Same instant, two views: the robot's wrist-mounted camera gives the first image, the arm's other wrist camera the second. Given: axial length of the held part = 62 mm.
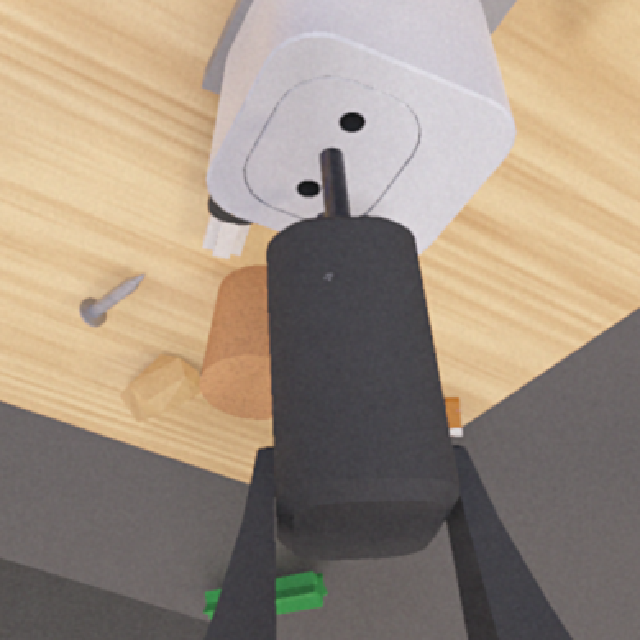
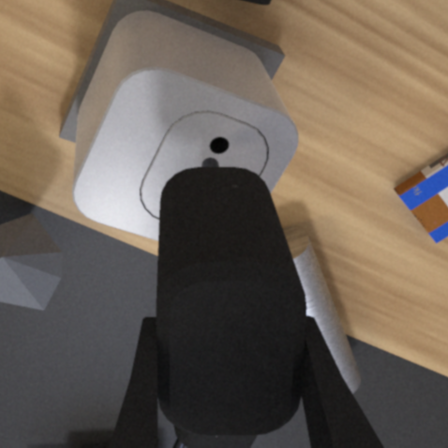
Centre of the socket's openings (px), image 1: [329, 156]
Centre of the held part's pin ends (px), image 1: [328, 186]
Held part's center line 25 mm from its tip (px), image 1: [340, 303]
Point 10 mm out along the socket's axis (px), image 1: [329, 191]
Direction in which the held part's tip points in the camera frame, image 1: [-0.04, -0.80, 0.61]
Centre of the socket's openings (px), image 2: [203, 174]
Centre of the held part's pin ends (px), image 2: [209, 199]
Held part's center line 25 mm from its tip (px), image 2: [216, 249]
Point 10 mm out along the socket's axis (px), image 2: [209, 195]
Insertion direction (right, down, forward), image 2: [-0.06, -0.46, 0.89]
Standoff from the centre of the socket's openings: 1.0 cm
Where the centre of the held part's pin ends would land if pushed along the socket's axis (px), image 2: [204, 178]
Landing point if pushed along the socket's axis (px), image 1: [328, 151]

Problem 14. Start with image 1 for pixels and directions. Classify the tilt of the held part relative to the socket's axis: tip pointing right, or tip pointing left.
Left

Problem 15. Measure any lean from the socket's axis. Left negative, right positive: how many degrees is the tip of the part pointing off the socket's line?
-5°

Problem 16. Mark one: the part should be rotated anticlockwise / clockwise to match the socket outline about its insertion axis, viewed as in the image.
clockwise

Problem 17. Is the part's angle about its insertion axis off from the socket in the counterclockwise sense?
Yes.

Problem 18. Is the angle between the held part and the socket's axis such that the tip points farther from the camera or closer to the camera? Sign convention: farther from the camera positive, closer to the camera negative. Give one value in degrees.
-10

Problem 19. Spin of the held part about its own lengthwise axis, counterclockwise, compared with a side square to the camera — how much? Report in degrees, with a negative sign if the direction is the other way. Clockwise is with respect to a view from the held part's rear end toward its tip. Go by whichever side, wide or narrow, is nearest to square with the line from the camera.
-6

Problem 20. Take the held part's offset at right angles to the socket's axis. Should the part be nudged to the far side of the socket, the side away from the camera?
Yes

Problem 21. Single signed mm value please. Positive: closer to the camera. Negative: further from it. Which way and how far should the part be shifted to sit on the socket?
-1

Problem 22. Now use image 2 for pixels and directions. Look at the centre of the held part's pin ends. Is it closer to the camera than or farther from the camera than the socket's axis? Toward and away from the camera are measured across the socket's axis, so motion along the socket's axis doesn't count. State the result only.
Farther
